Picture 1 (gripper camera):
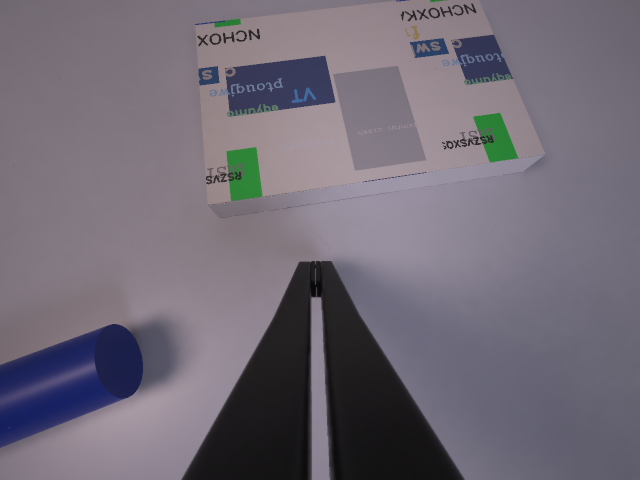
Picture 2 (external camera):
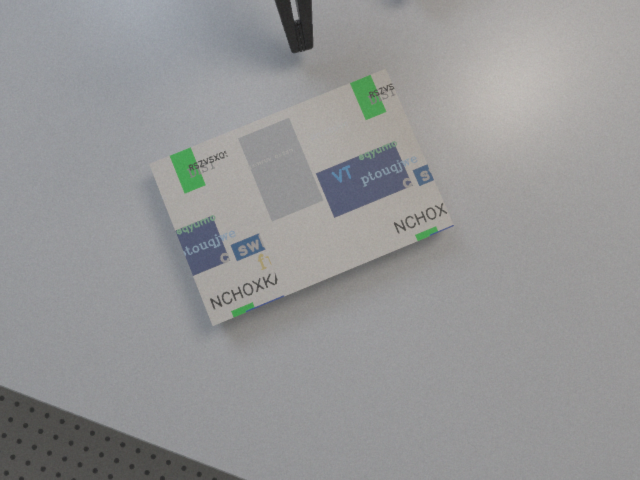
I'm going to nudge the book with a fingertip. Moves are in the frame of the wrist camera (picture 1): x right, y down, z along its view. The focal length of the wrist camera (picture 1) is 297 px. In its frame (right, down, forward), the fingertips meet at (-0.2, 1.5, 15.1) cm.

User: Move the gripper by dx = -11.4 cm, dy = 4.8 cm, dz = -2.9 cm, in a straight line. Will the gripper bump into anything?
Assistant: Yes

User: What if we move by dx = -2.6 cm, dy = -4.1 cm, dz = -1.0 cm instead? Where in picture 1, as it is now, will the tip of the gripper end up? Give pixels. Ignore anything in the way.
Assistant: (259, 183)
